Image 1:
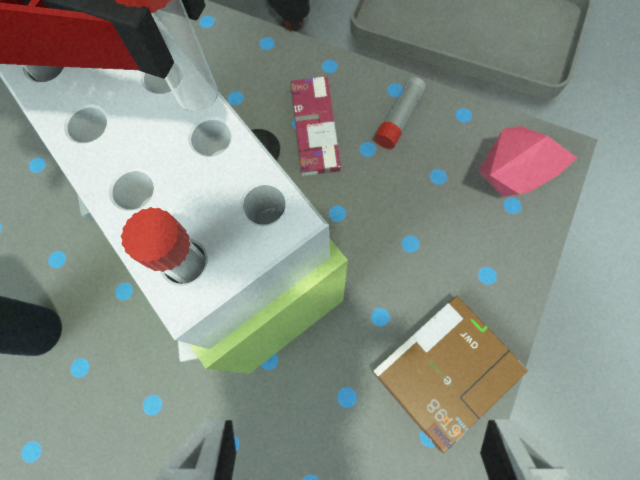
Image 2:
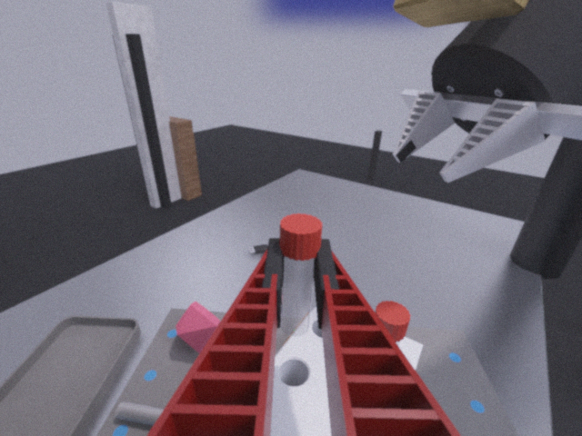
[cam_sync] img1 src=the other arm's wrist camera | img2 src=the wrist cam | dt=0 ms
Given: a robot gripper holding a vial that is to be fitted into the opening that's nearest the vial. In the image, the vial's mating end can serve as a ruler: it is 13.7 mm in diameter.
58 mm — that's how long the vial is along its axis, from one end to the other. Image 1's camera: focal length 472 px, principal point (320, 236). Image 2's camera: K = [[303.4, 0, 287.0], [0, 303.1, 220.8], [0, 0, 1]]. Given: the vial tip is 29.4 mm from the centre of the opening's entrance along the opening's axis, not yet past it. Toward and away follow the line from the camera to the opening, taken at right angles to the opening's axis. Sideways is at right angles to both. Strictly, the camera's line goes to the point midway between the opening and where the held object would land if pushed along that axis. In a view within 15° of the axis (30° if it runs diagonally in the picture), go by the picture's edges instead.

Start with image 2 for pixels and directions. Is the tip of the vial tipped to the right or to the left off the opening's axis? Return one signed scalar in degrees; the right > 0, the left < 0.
-1
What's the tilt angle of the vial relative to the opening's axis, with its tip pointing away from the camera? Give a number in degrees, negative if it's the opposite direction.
0
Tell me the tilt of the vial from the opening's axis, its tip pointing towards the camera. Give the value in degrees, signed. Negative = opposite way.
0
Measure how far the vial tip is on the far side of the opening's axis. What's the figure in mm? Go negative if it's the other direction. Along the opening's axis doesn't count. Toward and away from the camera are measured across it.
3
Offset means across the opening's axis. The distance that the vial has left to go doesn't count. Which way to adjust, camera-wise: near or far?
Near.
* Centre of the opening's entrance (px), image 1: (210, 136)
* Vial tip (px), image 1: (198, 95)
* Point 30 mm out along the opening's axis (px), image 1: (188, 91)
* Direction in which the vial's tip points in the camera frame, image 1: [0.03, 0.29, 0.96]
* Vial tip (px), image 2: (295, 326)
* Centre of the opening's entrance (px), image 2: (293, 371)
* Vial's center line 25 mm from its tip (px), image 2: (297, 287)
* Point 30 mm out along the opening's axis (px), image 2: (295, 331)
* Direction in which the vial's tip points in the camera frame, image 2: [-0.03, 0.88, 0.48]
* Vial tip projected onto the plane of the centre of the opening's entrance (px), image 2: (293, 365)
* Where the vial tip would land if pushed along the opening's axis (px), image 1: (218, 138)
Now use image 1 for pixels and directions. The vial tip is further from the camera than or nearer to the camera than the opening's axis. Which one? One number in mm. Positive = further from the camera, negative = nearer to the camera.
-2
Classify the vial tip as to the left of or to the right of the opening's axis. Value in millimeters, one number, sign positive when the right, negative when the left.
2
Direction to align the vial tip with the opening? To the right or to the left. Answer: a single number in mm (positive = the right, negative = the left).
-2
